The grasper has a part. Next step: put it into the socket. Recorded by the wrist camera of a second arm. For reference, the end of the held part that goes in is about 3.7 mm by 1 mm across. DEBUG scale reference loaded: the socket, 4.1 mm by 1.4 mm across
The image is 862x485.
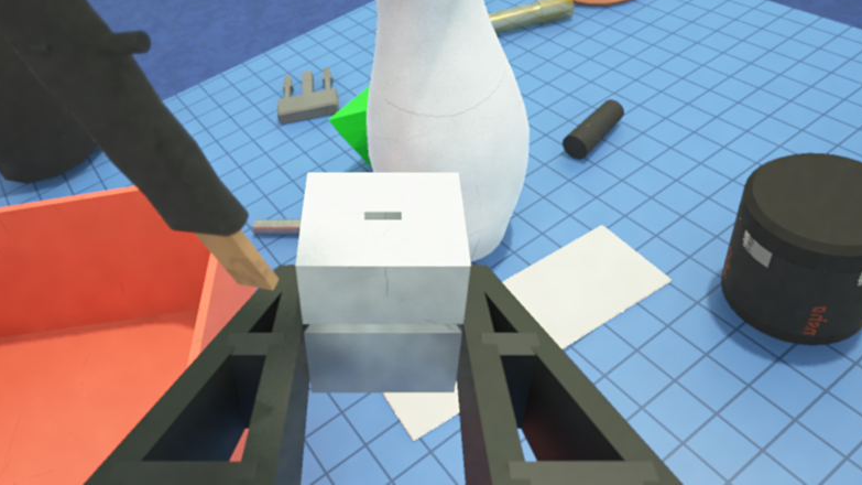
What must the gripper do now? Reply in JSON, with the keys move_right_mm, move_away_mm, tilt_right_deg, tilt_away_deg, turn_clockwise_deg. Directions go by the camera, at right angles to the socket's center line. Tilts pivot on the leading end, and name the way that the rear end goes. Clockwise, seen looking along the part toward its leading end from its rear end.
{"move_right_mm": 12.0, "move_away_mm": 15.3, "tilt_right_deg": 20, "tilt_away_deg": 3, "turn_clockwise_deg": -23}
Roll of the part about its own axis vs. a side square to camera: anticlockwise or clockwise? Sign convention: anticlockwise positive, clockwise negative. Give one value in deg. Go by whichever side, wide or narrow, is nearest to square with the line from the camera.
32
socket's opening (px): [383, 215]
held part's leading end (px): [258, 282]
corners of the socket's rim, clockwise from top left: [364, 211], [402, 211], [402, 220], [363, 220]
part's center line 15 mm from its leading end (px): [155, 155]
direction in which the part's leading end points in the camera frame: [0.33, 0.64, 0.69]
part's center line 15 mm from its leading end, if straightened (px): [231, 131]
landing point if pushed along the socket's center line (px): [269, 340]
